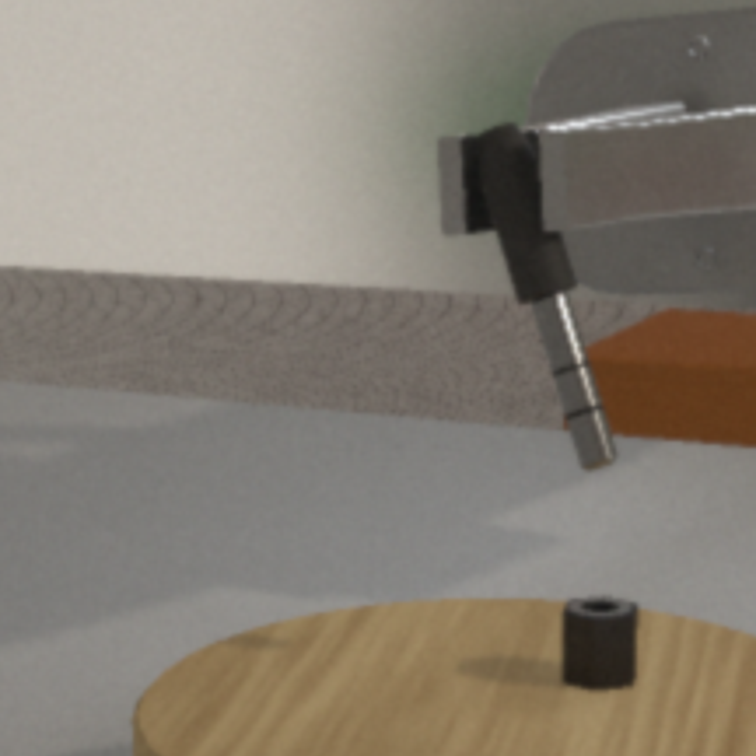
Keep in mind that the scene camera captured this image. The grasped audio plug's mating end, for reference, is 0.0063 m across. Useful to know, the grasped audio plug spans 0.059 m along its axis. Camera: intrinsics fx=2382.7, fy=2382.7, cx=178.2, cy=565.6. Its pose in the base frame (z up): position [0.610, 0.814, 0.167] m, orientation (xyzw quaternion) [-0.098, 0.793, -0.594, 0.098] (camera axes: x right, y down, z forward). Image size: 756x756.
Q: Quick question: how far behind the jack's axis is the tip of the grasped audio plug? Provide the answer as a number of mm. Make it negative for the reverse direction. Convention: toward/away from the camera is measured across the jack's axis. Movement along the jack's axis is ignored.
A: 0.0

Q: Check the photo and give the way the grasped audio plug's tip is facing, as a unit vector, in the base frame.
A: [-0.33, 0.24, -0.91]

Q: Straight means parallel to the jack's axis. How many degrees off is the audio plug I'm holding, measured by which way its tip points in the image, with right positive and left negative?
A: 17°

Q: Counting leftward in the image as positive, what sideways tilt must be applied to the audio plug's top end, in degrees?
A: -17°

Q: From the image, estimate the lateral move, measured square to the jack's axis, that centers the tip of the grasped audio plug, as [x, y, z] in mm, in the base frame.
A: [-0.1, 0.0, 0.0]

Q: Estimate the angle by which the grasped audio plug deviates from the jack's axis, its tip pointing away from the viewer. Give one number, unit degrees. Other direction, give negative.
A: -17

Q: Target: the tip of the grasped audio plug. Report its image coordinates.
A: (601, 467)

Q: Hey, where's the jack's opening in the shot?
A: (600, 606)

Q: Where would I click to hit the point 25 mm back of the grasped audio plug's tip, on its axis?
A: (556, 323)

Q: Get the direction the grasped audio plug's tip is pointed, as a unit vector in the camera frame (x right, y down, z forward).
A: [0.28, 0.96, -0.06]

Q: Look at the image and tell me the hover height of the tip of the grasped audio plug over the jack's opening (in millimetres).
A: 24.0 mm

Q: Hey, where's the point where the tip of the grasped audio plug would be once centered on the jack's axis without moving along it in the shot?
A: (601, 467)

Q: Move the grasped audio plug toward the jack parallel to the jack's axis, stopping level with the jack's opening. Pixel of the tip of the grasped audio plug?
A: (599, 606)
